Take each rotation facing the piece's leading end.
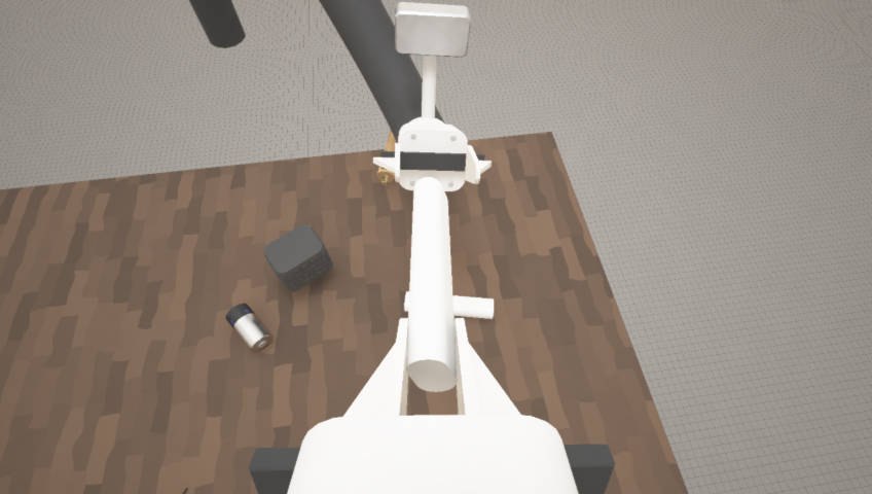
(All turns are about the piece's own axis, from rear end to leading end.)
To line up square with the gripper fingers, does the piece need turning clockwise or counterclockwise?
Counterclockwise

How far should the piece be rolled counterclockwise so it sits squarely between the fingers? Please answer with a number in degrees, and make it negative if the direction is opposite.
19
